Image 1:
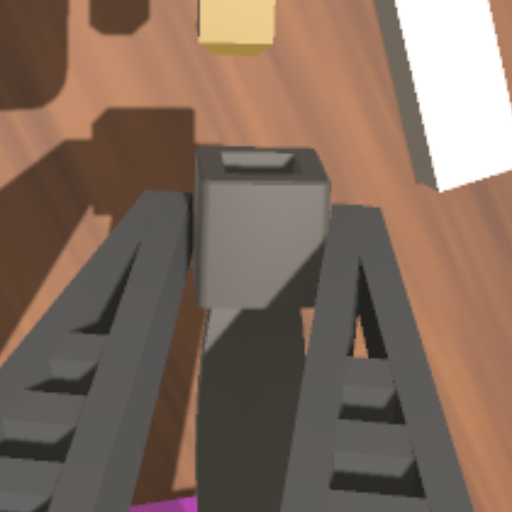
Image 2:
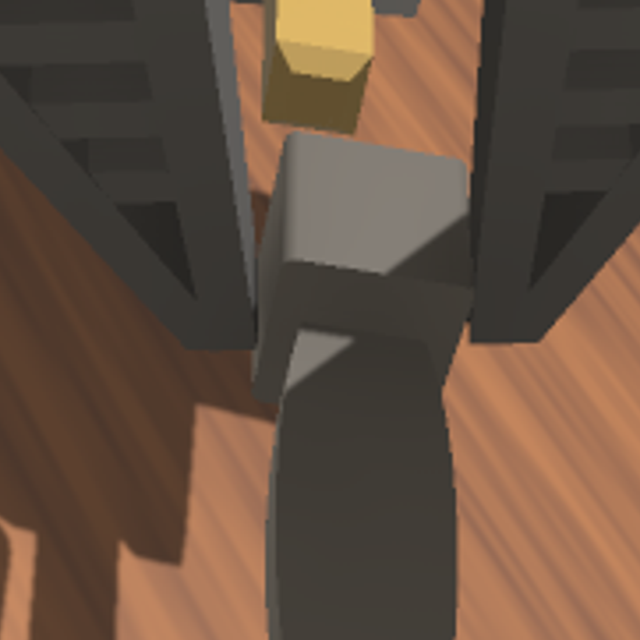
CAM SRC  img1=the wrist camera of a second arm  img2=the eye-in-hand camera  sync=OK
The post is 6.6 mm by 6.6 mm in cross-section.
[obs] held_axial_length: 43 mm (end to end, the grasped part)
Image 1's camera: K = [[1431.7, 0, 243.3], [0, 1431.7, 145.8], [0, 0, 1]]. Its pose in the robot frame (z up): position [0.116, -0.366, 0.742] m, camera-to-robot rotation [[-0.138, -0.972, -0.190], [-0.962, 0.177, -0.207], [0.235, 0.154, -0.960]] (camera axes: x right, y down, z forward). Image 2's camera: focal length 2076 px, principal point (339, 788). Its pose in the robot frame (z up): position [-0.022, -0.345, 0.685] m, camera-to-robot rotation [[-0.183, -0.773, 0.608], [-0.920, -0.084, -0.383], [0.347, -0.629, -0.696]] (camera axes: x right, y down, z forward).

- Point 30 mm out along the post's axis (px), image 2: (315, 415)
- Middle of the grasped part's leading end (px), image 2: (359, 215)
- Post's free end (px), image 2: (316, 101)
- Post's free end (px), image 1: (233, 51)
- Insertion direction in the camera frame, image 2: [0.00, -0.81, 0.58]
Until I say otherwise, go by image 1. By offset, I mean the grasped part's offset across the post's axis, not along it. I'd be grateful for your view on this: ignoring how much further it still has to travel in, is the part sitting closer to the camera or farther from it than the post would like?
farther
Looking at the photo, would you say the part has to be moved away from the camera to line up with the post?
No
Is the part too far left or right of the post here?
right
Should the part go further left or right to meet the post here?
left
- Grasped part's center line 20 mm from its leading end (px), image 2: (360, 438)
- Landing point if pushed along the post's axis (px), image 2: (357, 113)
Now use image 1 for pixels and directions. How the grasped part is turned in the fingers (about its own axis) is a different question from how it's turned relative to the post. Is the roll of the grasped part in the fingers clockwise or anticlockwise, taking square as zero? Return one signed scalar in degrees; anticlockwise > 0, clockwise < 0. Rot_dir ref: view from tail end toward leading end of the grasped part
-13
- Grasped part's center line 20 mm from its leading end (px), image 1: (252, 361)
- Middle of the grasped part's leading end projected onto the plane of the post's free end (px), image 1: (265, 50)
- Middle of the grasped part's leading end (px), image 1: (261, 163)
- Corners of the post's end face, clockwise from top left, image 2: (292, 72), (349, 81), (339, 129), (283, 120)
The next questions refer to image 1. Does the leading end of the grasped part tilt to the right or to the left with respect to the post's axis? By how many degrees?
0 degrees
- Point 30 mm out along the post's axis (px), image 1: (223, 357)
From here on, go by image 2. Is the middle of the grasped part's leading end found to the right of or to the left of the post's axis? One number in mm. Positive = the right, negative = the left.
2.8
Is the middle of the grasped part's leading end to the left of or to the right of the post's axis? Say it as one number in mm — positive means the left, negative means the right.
-2.8
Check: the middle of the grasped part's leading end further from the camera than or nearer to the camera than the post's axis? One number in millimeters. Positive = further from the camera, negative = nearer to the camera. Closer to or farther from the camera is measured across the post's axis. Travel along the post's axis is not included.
1.0
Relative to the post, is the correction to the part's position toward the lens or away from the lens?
Toward the lens
